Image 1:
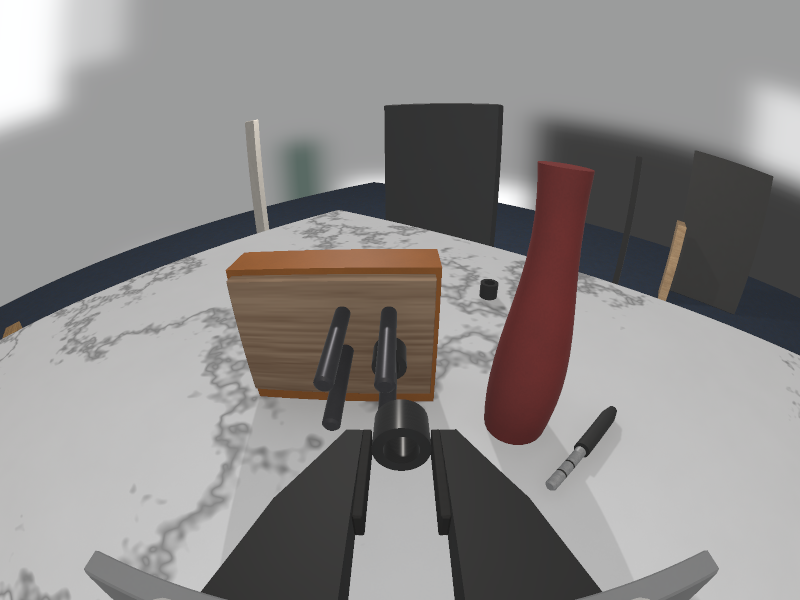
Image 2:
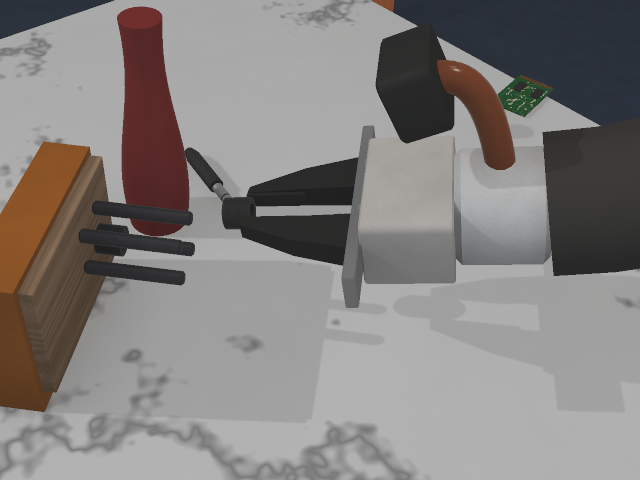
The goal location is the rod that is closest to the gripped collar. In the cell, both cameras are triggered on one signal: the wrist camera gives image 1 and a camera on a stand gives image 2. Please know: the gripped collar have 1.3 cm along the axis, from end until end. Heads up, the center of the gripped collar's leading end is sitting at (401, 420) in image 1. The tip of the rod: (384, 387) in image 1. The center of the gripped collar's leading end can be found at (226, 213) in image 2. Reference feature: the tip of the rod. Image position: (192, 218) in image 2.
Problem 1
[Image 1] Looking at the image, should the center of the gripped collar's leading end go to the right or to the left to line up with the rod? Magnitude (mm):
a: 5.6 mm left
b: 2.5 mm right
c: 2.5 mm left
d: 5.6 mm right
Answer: a

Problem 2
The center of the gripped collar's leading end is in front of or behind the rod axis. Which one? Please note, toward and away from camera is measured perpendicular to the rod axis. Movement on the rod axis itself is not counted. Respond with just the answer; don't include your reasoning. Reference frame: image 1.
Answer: in front

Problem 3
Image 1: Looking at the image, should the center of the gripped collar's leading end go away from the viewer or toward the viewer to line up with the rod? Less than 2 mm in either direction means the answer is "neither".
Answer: neither

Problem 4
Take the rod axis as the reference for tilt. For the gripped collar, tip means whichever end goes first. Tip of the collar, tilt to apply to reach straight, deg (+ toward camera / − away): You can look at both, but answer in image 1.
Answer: 10.2°

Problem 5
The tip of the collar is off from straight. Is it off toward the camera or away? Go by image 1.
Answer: away
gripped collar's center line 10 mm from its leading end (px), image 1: (401, 442)
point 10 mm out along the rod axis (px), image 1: (383, 408)
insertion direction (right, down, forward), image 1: [0.00, -0.48, 0.88]
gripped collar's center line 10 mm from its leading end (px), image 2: (245, 213)
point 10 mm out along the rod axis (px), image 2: (212, 221)
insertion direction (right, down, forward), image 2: [-0.99, -0.12, 0.05]
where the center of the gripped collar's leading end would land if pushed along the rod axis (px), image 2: (194, 209)
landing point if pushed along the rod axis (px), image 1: (401, 385)
